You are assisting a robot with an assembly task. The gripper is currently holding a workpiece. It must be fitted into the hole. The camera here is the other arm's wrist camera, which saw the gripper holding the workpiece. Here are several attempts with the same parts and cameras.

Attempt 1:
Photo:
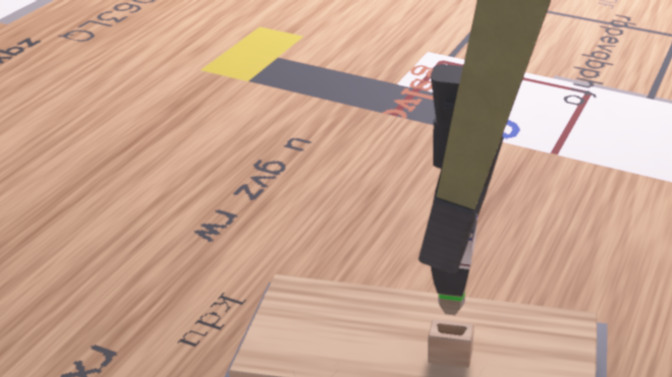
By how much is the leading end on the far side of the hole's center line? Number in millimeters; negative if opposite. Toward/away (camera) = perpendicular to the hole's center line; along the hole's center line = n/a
0.0
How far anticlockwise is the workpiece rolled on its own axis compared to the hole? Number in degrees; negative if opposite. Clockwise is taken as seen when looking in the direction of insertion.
0
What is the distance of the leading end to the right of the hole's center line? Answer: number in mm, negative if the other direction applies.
-0.4
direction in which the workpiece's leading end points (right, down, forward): [-0.03, 0.74, 0.68]

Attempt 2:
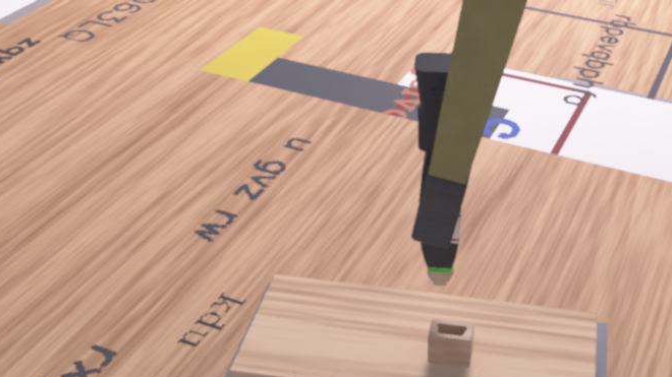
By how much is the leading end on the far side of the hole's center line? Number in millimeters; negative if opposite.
+11.6
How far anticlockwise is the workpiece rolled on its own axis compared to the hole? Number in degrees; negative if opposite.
+6
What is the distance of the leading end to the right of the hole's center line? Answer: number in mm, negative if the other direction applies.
-3.2
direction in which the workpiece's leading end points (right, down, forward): [-0.02, 0.68, 0.73]

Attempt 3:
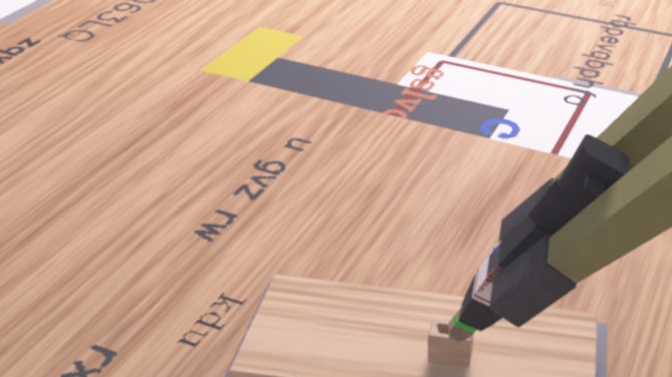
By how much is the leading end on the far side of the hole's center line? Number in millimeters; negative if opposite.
-4.7
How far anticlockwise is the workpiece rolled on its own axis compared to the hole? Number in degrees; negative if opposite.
+1
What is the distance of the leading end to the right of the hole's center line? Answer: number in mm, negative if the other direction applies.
+0.8
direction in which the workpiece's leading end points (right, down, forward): [-0.46, 0.59, 0.66]

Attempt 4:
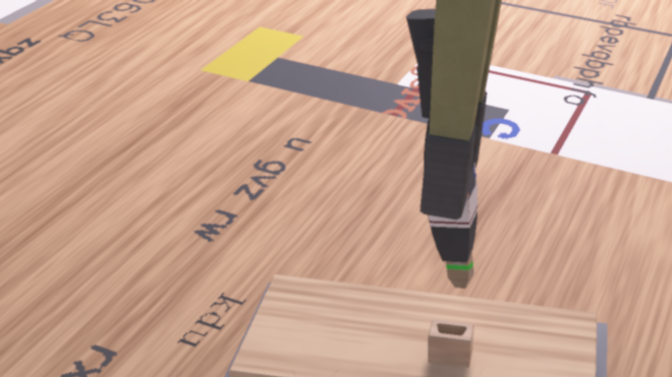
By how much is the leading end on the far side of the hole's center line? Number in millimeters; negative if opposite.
+0.4
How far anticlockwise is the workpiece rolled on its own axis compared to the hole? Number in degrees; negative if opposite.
-5
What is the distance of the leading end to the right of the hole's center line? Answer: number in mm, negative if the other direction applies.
+1.8
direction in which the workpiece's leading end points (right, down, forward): [0.09, 0.83, 0.55]

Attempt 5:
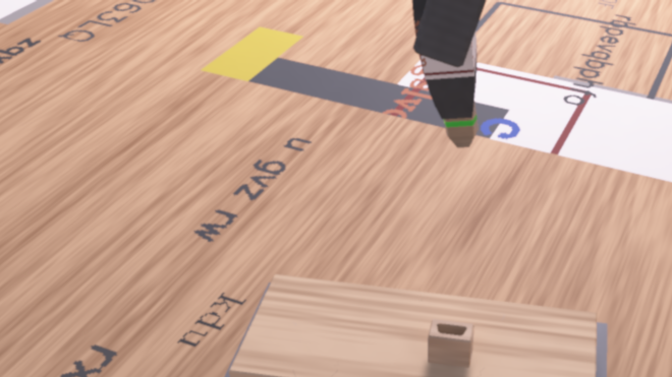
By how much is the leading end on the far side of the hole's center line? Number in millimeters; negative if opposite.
-1.0
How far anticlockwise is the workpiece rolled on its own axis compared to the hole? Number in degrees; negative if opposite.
+4
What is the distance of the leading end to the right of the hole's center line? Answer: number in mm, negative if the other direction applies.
+1.1
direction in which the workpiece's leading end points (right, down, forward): [0.13, 0.67, 0.73]

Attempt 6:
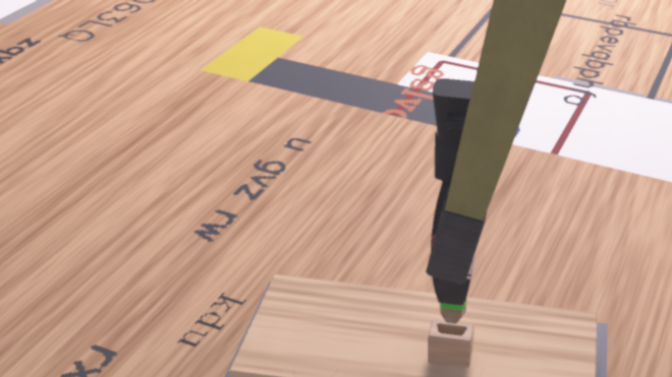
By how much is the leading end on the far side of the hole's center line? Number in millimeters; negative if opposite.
0.0
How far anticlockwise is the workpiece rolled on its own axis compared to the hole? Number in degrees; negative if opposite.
0
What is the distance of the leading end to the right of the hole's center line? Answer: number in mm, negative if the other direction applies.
0.0
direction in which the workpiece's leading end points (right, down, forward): [-0.03, 0.73, 0.68]

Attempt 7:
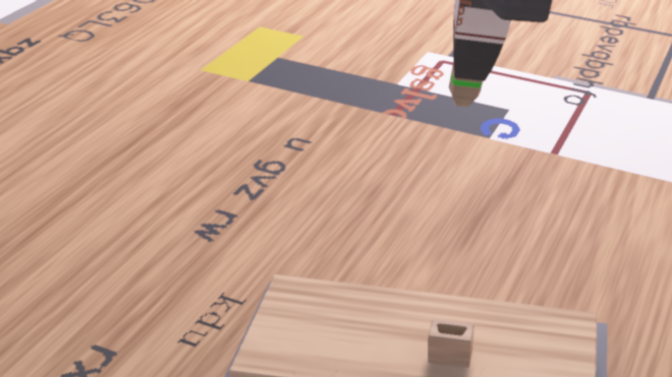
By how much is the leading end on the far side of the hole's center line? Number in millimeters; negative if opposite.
+4.4
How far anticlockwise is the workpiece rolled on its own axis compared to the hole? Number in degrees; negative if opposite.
+10
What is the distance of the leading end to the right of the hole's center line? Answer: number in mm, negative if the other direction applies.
+0.4
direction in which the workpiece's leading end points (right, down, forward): [-0.15, 0.58, 0.80]

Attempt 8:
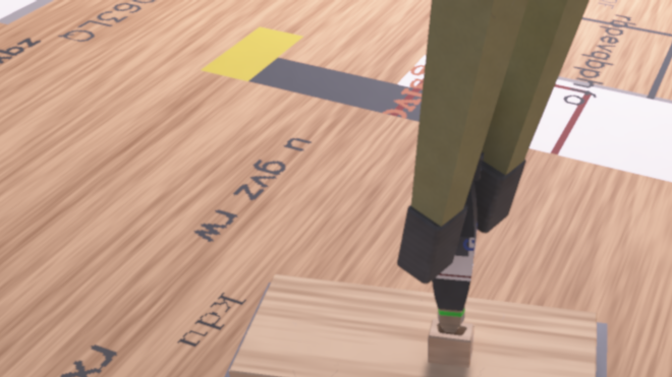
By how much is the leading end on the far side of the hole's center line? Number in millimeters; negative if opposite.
-2.3
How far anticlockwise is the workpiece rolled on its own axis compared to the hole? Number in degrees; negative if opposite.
+3
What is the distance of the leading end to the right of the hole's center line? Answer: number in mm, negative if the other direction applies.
-0.3
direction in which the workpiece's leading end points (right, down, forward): [-0.04, 0.80, 0.59]
